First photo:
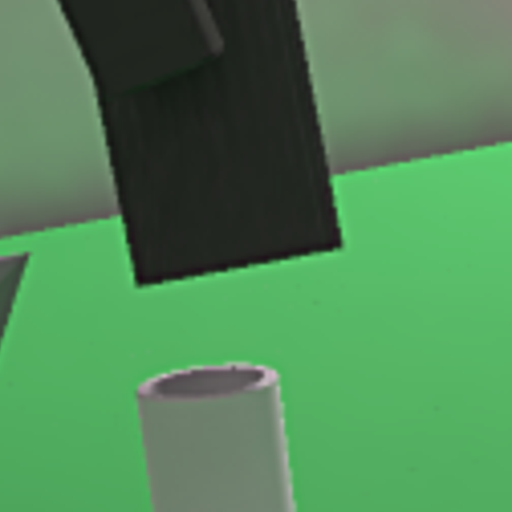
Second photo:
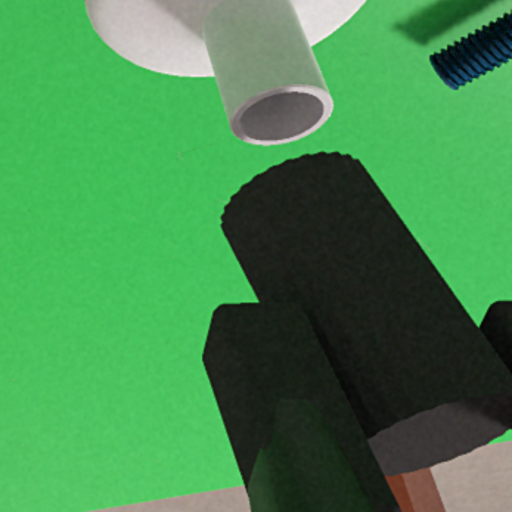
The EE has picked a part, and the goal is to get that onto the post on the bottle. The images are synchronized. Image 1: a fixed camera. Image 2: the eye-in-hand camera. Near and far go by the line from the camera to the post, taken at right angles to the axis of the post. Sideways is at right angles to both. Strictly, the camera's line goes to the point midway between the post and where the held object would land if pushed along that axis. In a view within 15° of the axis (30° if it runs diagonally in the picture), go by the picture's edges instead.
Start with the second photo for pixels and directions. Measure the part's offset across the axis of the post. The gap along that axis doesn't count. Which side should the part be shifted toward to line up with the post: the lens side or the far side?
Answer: the lens side

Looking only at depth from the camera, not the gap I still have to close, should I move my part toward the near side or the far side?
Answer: Toward the near side.

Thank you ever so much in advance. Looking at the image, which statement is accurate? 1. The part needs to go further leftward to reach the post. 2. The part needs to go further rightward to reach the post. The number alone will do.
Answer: 2

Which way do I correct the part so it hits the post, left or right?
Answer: right

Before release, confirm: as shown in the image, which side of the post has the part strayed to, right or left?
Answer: Left

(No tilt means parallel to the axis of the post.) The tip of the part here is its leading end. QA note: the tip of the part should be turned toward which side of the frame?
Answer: Right

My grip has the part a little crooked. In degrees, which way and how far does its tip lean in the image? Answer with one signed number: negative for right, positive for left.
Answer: 11°
